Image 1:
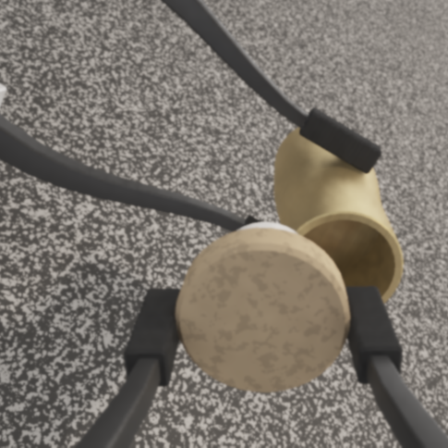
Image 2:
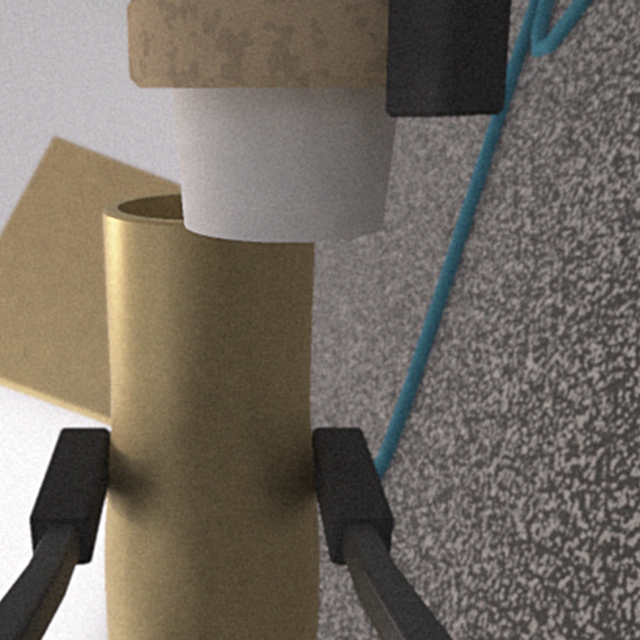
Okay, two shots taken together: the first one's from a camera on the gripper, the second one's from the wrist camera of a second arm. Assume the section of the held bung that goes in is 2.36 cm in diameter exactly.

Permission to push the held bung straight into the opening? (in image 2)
Not yet. Shift the held bung 9 mm to the left and 15 mm further from the camera. Then guide it straight in.
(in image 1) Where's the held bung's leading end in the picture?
(265, 267)
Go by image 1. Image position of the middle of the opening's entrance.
(341, 268)
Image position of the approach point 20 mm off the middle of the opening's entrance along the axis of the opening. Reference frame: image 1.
(352, 316)
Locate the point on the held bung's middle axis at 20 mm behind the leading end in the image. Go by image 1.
(262, 314)
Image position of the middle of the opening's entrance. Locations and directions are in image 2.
(209, 205)
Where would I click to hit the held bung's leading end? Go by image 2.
(282, 223)
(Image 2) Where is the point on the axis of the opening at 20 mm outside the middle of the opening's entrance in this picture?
(208, 41)
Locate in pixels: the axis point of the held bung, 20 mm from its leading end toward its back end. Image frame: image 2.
(286, 32)
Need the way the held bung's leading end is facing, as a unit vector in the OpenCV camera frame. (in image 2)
[0.01, 0.95, 0.30]
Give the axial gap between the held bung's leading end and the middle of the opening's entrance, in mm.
0 mm
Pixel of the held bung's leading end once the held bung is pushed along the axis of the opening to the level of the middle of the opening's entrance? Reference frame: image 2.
(282, 224)
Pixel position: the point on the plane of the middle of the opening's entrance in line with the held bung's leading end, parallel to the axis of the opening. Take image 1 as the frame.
(265, 266)
